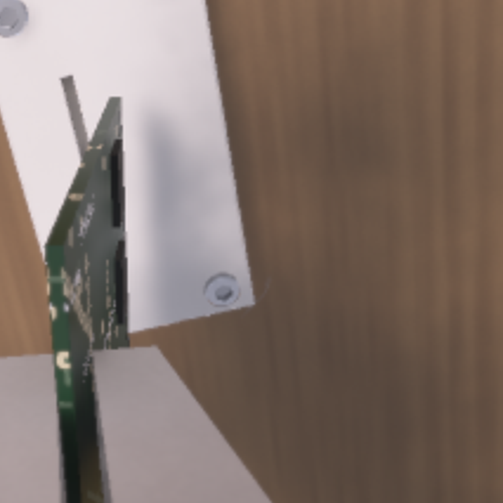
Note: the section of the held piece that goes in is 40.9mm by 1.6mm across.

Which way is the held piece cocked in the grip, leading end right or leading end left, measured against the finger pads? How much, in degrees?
right, 11 degrees
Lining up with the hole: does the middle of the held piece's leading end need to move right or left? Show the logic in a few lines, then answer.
Leading end at (120, 232), hole at (95, 191)
Gap along the axis ≈ 20.1 mm
Pushed straight in, it lands at (106, 183)
Its miss has a component of 12.9 px right
Scale that way ≈ 5.85 px/mm
Offset = 12.9 / 5.85 = 2.2 mm
So: left
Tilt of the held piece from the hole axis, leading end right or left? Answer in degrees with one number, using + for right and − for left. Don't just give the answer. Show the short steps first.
Leading end at (120, 232)
50 mm back along its center line: (70, 444)
If it were straight, that would be at (185, 464)
The difference has a component of 105.9 px left
At about 10.92 px/mm, that's 105.9 / 10.92 = 9.7 mm
Its back end leans asin(9.7 / 50) = 11° that way, so its leading end points right
So: +11
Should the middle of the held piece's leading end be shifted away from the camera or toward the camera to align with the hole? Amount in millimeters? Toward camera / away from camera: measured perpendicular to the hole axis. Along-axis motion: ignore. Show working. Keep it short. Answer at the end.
Leading end at (120, 232), hole at (95, 191)
Gap along the axis ≈ 20.1 mm
Pushed straight in, it lands at (106, 183)
Its miss has a component of 5.4 px toward the camera
Scale that way ≈ 5.36 px/mm
Offset = 5.4 / 5.36 = 1.0 mm
So: away, 1.0 mm
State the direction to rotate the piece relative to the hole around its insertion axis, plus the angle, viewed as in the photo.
counterclockwise, 10°
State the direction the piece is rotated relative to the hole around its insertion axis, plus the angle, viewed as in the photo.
clockwise, 10°
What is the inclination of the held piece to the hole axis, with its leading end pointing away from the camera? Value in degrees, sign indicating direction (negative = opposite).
+5
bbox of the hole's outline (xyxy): [60, 75, 125, 293]
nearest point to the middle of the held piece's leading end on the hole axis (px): (107, 242)
